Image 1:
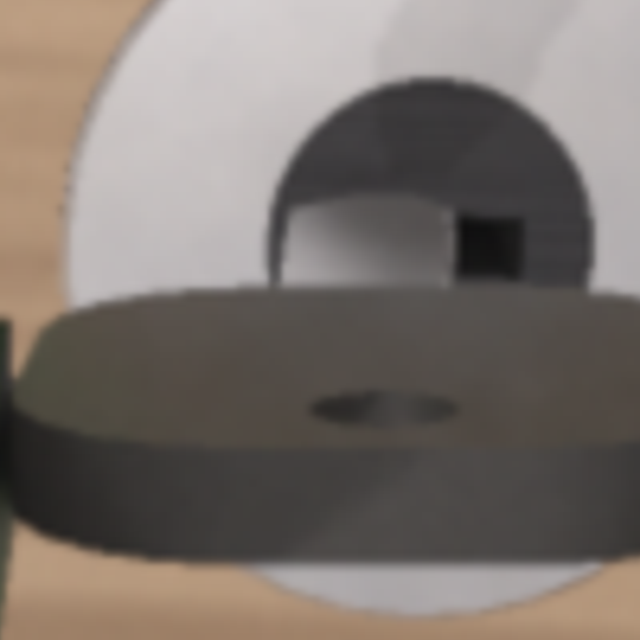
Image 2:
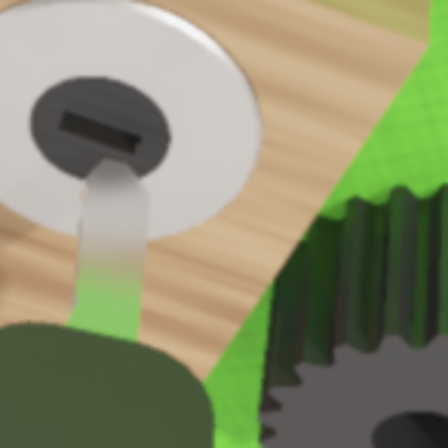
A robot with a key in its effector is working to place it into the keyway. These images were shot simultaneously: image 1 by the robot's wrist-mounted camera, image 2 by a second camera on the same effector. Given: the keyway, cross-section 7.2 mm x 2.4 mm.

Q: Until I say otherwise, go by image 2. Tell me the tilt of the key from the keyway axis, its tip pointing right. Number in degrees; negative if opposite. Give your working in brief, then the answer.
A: Tip at (113, 168)
20 mm back along its center line: (93, 347)
If it were straight, that would be at (76, 341)
The difference has a component of 17.4 px right
At about 12.35 px/mm, that's 17.4 / 12.35 = 1.4 mm
Its back end leans asin(1.4 / 20) = 4° that way, so its tip points left
Answer: -4
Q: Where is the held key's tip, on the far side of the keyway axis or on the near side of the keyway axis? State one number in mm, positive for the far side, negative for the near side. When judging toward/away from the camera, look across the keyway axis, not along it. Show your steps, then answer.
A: Image 2: tip at (113, 168), keyway at (99, 132)
Image 1: tip at (384, 220), keyway at (431, 244)
Let g be the gap along the axis, d the offset away from image 2's camera, and s the offset to the right in image 2
s ≈ 1.9 mm
In image 2 it looks 2.8 mm out along the axis: 0.69 g + 0.73 d - 0.01 s = 2.8
In image 1 it looks -1.5 mm out along the axis: 0.21 g - 0.93 d - 0.31 s = -1.5
Solving: g = 2.5 mm, d = 1.5 mm
Answer: 1.5
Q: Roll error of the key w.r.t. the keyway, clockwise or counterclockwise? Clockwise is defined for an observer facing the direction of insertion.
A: counterclockwise
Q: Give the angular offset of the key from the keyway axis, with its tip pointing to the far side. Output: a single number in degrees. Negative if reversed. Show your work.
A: If it were straight, the key would be seen about 45° from end-on
It's seen about 46° from end-on
Its back end leans 46 - 45 = 1° to the far side, so its tip points to the near side
Answer: -1
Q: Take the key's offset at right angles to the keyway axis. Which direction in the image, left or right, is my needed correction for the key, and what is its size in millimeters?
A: Left, 1.9 mm
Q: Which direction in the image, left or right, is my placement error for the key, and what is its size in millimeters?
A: Right, 1.9 mm
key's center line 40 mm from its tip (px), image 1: (384, 507)
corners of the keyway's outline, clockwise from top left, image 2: (64, 109), (142, 136), (133, 154), (57, 128)
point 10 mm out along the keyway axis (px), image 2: (81, 212)
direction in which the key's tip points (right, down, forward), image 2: [0.09, -0.84, 0.54]
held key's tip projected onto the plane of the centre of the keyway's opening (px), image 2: (117, 149)
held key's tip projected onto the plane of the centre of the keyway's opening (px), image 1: (379, 208)
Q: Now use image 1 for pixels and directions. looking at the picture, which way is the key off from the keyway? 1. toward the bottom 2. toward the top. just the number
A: 2
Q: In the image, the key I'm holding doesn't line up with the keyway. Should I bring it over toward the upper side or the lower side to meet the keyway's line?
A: lower
